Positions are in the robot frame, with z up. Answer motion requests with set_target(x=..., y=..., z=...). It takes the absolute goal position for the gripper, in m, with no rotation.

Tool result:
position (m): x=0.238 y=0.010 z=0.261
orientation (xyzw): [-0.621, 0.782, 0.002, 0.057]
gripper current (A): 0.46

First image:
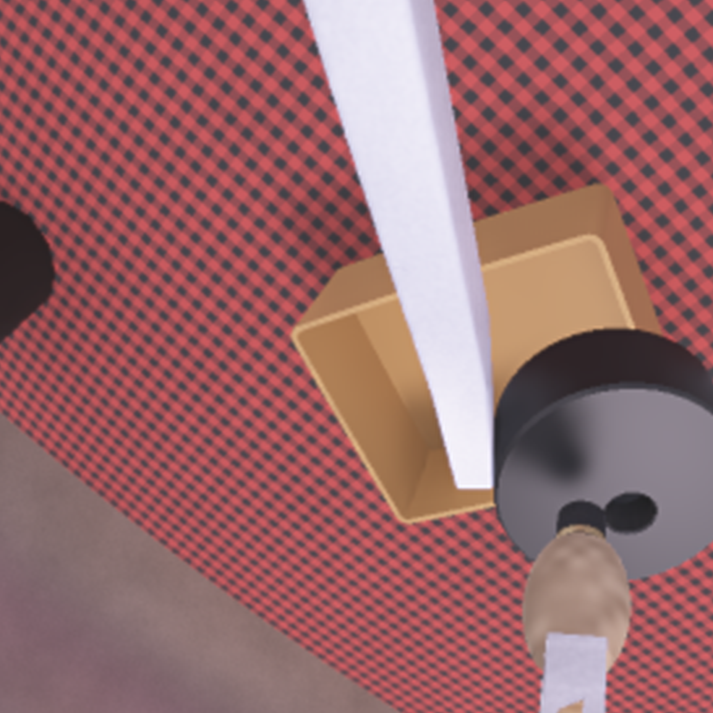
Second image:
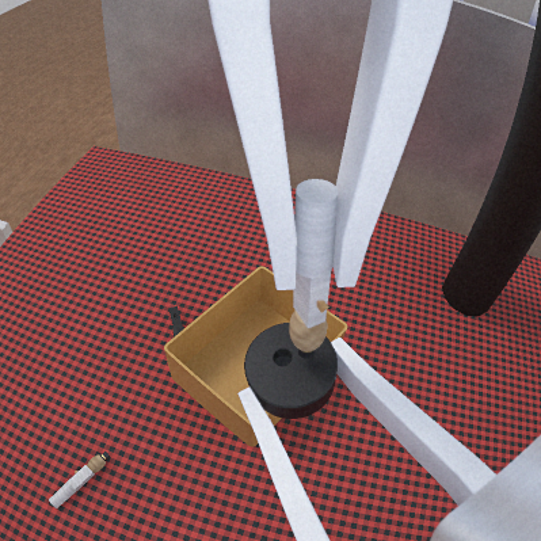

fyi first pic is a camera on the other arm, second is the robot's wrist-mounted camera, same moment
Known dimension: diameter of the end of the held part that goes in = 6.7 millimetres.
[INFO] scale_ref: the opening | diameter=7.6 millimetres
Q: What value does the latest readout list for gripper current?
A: 0.46 A
